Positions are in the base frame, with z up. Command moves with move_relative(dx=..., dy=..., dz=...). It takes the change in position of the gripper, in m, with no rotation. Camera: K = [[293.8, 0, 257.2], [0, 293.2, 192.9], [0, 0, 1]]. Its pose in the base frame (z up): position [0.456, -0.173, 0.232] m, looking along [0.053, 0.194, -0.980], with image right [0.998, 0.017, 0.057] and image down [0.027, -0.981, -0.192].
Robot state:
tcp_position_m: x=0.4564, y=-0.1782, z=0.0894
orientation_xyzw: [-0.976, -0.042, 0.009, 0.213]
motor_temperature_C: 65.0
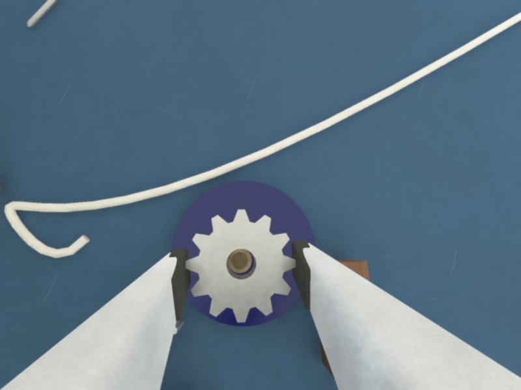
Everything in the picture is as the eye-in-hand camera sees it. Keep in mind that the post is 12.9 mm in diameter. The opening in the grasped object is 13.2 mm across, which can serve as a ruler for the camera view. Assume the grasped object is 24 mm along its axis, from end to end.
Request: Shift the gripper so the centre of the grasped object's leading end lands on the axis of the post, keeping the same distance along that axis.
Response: move_relative(dx=-0.0009, dy=0.0007, dz=0.0000)
